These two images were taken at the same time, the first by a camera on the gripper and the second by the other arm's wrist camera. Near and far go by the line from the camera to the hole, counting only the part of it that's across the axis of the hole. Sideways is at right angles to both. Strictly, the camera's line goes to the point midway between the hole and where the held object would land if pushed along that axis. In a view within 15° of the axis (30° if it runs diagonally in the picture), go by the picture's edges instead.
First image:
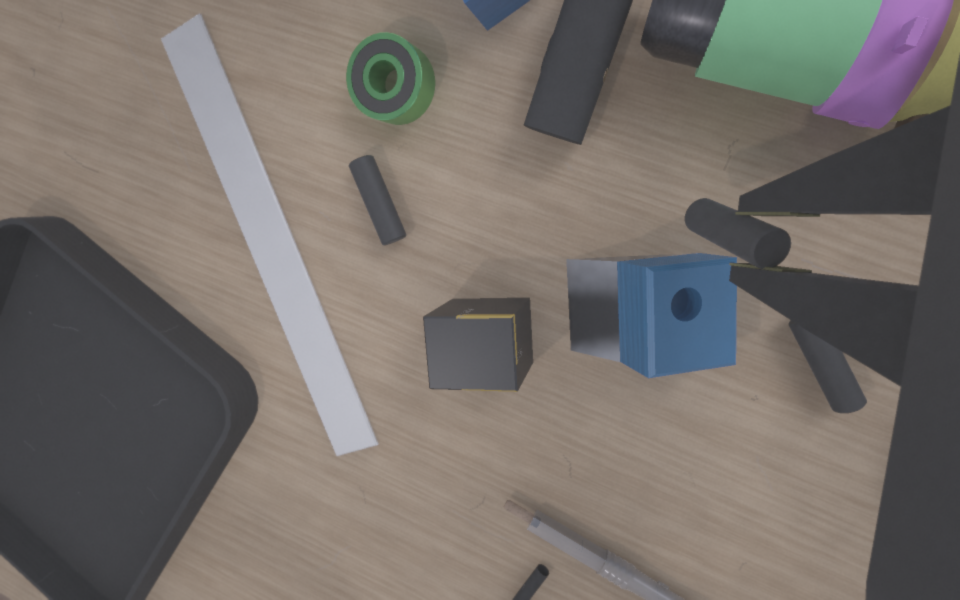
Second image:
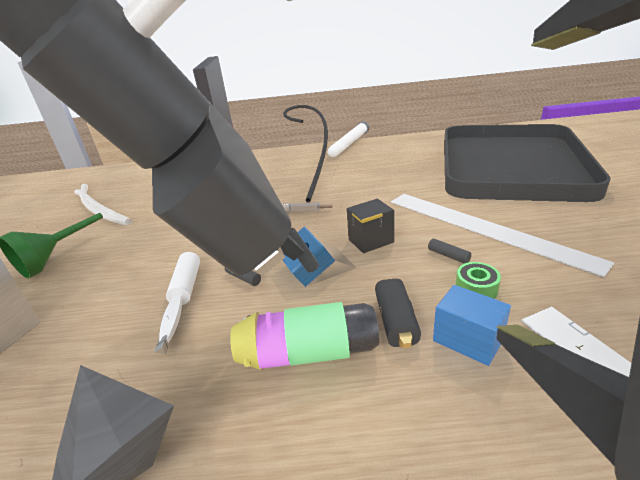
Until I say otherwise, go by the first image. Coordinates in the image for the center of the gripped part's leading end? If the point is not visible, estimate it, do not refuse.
[700, 215]

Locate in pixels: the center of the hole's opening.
[686, 304]

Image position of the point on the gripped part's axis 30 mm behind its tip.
[766, 246]

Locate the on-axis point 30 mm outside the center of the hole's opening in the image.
[760, 325]

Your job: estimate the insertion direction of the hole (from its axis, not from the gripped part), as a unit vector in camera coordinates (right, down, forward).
[-0.21, -0.16, 0.97]

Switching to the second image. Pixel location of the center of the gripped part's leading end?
[313, 268]

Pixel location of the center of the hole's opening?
[303, 248]

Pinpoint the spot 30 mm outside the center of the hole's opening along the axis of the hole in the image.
[280, 221]

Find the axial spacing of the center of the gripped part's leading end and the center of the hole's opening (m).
0.001 m

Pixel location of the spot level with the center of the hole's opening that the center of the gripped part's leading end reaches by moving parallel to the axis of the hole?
[314, 269]

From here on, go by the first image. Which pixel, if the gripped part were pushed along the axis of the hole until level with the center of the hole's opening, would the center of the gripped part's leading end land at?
[697, 215]

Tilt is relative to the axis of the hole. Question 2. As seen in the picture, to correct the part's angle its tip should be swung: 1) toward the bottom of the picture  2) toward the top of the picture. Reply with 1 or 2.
1

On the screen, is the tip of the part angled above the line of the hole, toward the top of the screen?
Yes

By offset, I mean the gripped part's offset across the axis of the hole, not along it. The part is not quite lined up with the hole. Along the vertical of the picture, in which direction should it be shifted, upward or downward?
Downward

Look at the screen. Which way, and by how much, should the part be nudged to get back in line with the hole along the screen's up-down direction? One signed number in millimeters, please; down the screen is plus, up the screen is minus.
+26 mm

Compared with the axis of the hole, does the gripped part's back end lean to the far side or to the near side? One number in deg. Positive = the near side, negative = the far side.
2
